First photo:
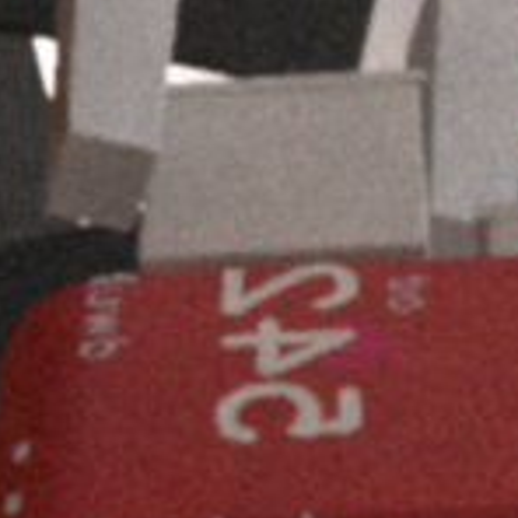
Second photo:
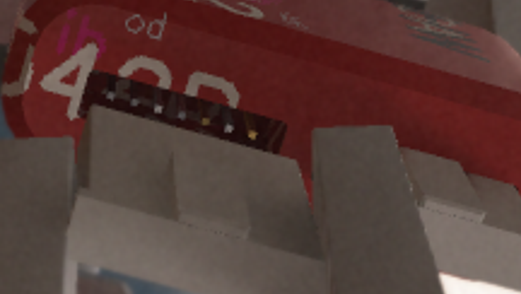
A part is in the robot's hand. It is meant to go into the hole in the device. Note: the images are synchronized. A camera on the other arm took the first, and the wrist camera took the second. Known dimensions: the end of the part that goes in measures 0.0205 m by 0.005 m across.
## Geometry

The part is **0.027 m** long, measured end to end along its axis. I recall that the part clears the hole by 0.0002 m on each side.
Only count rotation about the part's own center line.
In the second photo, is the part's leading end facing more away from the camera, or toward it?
away

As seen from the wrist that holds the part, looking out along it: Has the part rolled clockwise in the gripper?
yes
